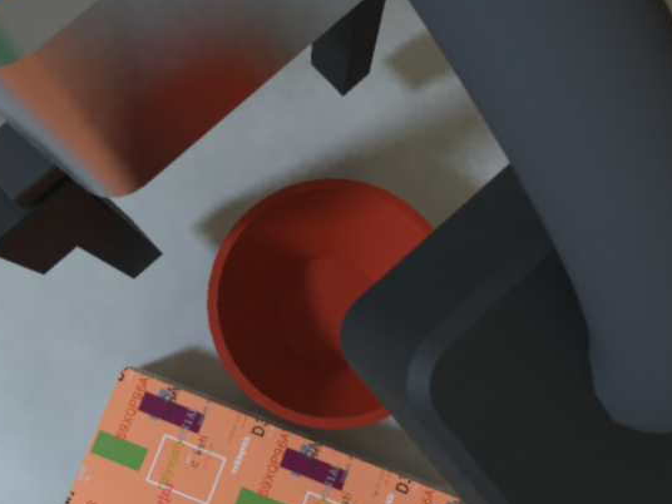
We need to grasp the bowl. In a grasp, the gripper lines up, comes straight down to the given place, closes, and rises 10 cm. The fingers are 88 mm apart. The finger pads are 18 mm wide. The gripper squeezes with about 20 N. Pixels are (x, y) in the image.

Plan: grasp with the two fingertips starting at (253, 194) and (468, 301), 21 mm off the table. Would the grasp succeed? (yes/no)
yes
